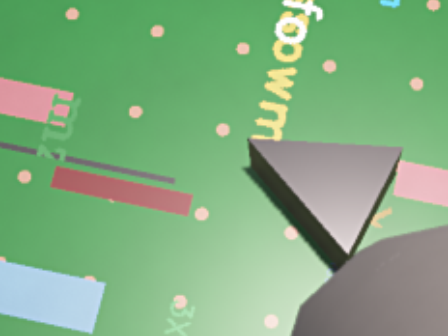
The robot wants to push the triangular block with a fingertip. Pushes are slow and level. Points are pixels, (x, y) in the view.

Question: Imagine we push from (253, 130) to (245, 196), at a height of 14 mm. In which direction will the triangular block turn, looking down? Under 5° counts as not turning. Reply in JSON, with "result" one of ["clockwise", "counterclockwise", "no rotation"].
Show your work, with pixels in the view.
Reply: In the view, it goes mostly down.
The center of mass is at (331, 192). Projected to the push's height, it's at (330, 197).
The push's line passes left of the center of mass.
Pushing down, left of the center of mass, turns it counterclockwise.
Answer: {"result": "counterclockwise"}
